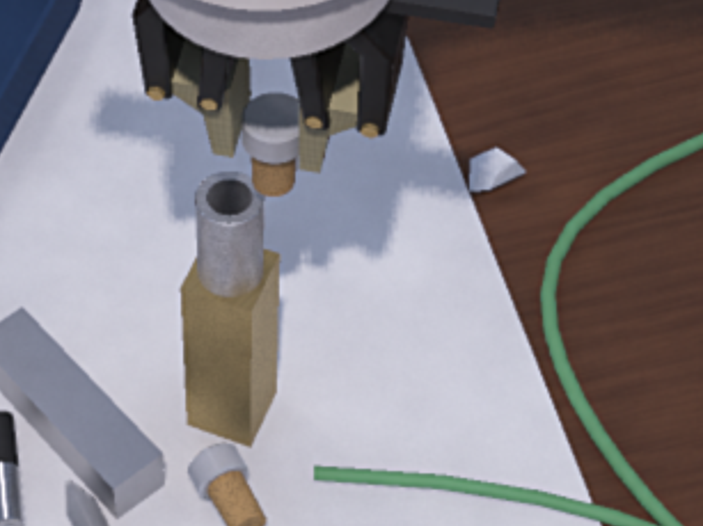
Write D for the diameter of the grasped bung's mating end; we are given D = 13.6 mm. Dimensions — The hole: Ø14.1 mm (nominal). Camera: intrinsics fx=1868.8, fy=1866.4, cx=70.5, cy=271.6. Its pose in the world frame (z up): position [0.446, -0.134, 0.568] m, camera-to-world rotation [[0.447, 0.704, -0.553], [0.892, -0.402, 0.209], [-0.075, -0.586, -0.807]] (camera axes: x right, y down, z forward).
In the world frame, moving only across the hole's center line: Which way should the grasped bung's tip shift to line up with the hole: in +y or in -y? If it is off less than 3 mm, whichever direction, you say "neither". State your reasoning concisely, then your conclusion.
Move right ≈ -13.1 mm, along [0.50, 0.87, 0.00]
Move away from the camera ≈ 2.6 mm, along [-0.87, 0.50, 0.00]
y: -13.1 × 0.87 + 2.6 × 0.5 = -10.1 mm
Final answer: -y
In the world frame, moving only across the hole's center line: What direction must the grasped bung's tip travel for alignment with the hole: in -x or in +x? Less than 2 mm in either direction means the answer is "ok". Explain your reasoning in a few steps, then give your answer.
Move right ≈ -13.1 mm, along [0.50, 0.87, 0.00]
Move away from the camera ≈ 2.6 mm, along [-0.87, 0.50, 0.00]
x: -13.1 × 0.5 + 2.6 × -0.87 = -8.8 mm
Final answer: -x
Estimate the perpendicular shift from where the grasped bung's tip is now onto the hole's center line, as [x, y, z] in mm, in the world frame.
[-8.8, -10.0, 0.0]
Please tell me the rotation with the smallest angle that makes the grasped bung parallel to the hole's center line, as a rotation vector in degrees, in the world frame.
[0, 0, 0]
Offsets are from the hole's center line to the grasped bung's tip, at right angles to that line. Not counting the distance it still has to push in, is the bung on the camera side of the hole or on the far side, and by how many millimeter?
On the camera side, 2.6 mm.
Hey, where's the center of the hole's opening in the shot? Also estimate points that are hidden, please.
[229, 197]
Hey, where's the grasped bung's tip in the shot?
[273, 180]
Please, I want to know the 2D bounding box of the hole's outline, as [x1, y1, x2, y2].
[206, 179, 252, 215]
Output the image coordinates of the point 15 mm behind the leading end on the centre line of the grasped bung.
[274, 147]
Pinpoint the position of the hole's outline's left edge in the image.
[206, 197]
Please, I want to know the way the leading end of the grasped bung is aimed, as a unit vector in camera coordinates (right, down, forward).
[0.07, 0.59, 0.81]
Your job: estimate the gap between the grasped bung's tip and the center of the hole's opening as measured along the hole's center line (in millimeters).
11.6
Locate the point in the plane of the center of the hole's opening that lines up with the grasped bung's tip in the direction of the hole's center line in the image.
[273, 204]
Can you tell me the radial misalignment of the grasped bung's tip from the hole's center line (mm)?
13.4
